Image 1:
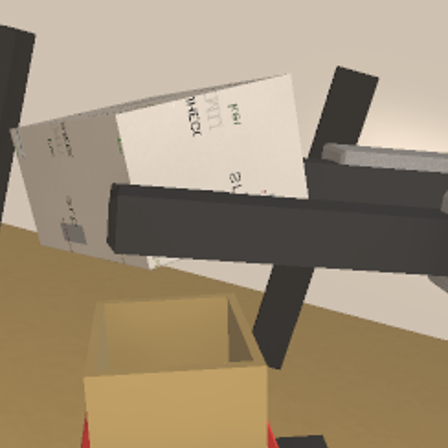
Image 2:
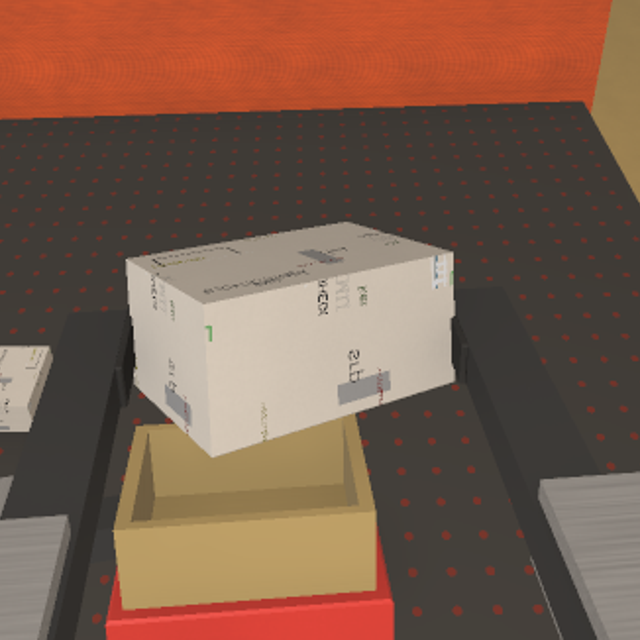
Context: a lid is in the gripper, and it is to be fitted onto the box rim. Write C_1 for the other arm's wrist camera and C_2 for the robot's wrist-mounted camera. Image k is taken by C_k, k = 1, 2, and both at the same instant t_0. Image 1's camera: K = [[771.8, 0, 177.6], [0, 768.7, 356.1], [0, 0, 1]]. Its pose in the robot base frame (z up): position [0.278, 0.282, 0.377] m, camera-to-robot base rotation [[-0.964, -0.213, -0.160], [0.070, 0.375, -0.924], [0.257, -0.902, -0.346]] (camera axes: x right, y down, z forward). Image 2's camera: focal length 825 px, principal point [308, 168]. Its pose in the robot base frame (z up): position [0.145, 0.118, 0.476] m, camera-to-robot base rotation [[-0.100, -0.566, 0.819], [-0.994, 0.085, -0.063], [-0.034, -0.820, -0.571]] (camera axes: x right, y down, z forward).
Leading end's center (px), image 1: [164, 232]
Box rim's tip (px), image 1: [169, 328]
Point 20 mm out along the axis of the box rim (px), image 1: [164, 237]
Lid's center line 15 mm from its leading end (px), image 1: [149, 164]
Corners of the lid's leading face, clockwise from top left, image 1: [41, 245], [173, 205], [310, 215], [149, 270]
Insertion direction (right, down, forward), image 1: [0.05, 0.94, 0.35]
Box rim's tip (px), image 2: [246, 465]
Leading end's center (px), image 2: [292, 384]
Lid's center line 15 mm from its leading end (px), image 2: [290, 314]
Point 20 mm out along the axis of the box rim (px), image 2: [241, 383]
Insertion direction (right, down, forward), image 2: [0.03, 0.95, 0.30]
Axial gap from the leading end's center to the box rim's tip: 19 mm
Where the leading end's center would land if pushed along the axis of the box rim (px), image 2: [296, 462]
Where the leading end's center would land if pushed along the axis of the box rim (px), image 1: [168, 314]
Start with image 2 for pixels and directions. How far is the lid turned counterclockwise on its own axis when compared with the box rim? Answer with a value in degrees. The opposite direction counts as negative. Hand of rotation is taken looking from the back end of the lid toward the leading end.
28
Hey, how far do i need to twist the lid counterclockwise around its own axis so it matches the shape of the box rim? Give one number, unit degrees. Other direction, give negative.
-28
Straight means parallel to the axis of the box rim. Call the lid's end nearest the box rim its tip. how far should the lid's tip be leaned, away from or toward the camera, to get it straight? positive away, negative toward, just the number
+9°
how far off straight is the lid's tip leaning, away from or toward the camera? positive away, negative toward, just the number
-9°
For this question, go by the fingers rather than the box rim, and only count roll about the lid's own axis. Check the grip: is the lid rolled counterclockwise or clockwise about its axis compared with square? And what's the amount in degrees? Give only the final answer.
28° counterclockwise
